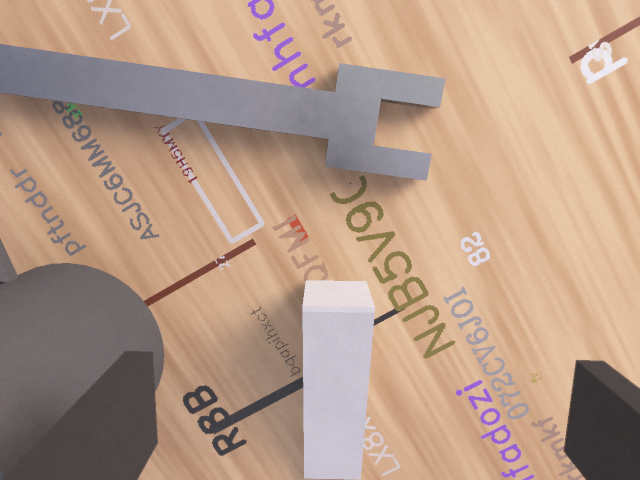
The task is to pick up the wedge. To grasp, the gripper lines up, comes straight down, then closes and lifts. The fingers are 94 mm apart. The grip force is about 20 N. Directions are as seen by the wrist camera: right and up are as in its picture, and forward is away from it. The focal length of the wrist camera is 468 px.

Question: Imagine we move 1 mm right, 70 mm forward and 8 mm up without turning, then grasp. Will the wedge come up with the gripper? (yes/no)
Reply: yes

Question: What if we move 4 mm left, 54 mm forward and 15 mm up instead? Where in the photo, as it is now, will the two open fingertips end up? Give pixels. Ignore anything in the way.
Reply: (200, 300) and (472, 305)

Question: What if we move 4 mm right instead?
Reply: (174, 396) and (584, 405)
